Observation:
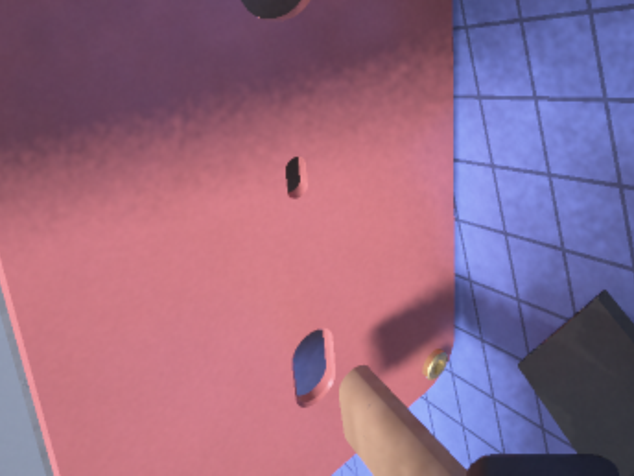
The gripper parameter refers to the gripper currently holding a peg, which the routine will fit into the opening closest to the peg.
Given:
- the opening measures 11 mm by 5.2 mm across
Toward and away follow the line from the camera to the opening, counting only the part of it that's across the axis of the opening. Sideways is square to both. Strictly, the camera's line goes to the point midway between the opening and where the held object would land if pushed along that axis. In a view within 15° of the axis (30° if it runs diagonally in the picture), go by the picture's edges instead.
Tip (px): [358, 403]
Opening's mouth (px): [314, 367]
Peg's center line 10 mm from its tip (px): [402, 455]
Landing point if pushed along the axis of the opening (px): [334, 374]
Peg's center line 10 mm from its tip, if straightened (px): [405, 460]

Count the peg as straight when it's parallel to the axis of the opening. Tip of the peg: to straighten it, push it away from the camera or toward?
Toward

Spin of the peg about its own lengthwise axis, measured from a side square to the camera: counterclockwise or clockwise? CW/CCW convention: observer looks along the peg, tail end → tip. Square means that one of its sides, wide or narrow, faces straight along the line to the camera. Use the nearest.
Clockwise

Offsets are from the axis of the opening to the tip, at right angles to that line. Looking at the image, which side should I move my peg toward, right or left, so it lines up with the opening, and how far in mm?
Left, 1.3 mm

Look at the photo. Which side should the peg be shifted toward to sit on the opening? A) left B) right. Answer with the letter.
A

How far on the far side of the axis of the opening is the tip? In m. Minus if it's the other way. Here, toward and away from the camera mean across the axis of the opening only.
+0.0041
